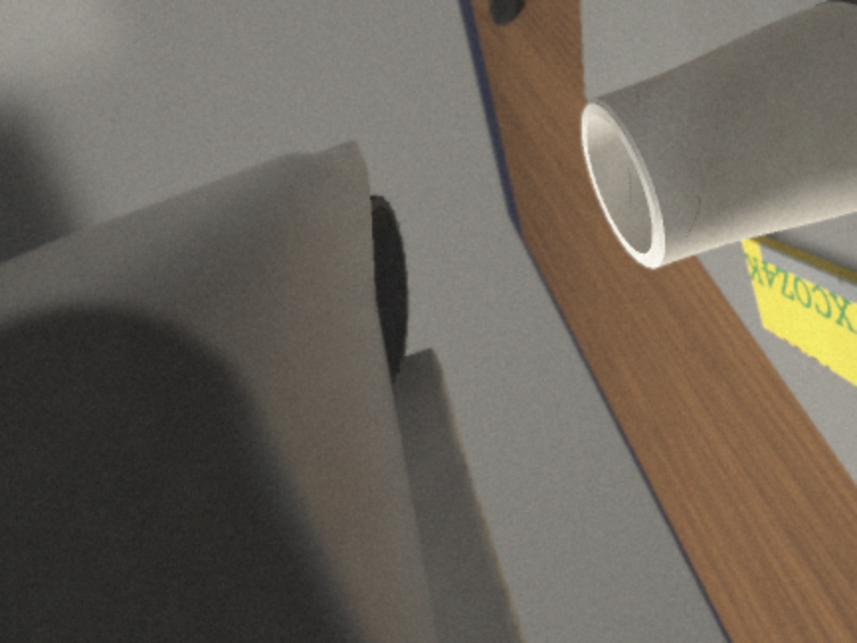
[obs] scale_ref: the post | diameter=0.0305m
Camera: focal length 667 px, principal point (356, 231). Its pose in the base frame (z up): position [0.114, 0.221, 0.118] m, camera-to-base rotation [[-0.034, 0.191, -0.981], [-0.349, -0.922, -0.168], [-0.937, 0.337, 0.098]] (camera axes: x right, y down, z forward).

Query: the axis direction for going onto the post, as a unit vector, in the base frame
[0.00, 0.00, -1.00]
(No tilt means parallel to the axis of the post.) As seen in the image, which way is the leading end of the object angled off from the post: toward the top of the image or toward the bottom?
bottom
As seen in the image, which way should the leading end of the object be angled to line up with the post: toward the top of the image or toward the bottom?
top
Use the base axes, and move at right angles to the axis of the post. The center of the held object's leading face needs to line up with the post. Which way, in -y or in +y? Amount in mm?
+y, 5.1 mm
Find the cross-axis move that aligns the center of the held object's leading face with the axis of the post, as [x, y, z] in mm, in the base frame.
[1.4, 5.1, 0.0]
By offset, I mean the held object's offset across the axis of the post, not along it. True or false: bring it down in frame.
False
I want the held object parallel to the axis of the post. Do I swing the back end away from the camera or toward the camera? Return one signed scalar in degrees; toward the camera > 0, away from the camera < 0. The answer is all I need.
11.5
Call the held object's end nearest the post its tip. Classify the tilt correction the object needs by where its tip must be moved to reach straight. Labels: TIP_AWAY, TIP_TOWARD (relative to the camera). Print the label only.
TIP_AWAY
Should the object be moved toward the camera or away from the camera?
toward the camera
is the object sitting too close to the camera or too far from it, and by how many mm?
too far from the camera, 2.6 mm
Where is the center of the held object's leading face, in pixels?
(385, 293)
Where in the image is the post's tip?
(617, 185)
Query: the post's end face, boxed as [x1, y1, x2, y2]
[581, 104, 659, 265]
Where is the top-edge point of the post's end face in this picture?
(586, 106)
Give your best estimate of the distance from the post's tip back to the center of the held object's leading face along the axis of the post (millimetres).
43.9 mm
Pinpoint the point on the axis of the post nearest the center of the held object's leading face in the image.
(376, 269)
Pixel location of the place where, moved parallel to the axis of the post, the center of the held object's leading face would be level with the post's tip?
(622, 211)
